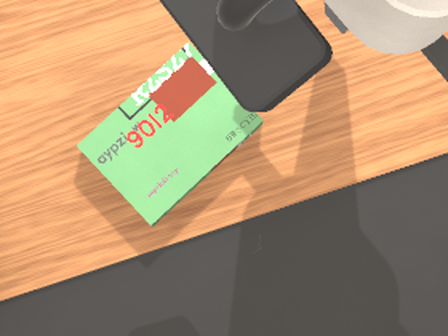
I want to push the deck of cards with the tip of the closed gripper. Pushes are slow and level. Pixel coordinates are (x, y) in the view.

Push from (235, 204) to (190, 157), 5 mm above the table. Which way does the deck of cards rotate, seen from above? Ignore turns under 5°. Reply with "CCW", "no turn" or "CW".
no turn
